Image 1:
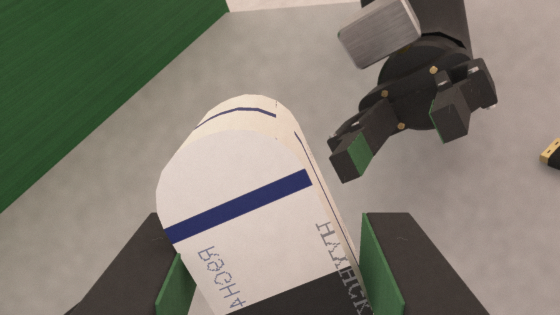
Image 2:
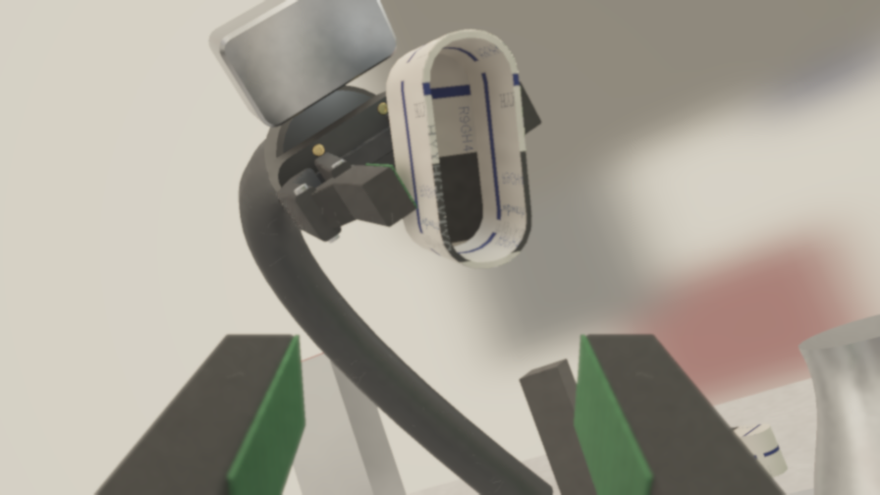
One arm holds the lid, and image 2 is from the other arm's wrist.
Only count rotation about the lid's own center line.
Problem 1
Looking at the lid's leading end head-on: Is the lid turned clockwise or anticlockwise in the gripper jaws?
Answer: clockwise
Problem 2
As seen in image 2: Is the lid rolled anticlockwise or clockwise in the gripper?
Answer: clockwise
